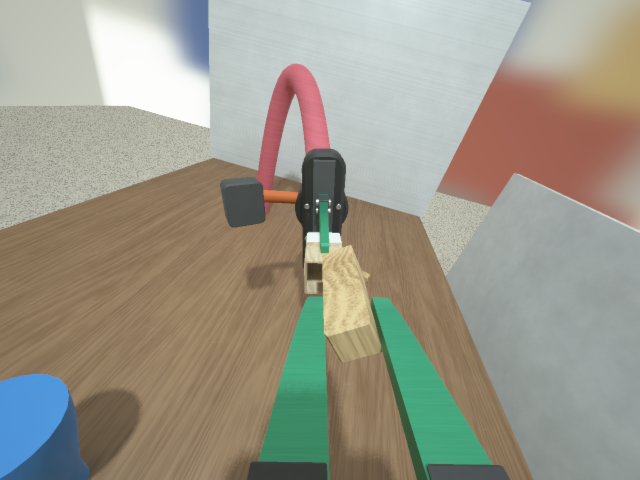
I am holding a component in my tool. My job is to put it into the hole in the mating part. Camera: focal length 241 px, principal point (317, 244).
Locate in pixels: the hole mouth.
(324, 278)
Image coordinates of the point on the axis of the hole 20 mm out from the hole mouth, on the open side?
(325, 299)
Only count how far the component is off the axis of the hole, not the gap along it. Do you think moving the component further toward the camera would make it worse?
Yes
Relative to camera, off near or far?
Near
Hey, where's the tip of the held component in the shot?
(341, 261)
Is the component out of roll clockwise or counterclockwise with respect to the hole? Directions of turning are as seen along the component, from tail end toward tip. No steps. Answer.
counterclockwise
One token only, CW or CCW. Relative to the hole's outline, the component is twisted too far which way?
CCW
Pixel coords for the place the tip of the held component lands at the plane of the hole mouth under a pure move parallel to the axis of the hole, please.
(340, 254)
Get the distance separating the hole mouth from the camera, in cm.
15.6 cm
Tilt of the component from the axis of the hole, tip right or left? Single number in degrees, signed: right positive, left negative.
0
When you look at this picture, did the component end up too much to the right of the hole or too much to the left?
right
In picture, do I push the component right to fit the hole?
No
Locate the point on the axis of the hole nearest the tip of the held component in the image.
(324, 285)
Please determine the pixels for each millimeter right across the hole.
1.6
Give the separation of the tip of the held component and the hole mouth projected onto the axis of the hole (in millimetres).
7.3 mm
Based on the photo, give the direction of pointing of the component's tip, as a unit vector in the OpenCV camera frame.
[0.00, -0.47, 0.88]
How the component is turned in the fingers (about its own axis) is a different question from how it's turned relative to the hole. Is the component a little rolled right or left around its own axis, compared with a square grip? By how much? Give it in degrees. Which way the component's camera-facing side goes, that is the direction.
left, 24°
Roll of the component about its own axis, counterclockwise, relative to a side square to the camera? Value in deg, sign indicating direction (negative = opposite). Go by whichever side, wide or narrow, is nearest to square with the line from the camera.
13
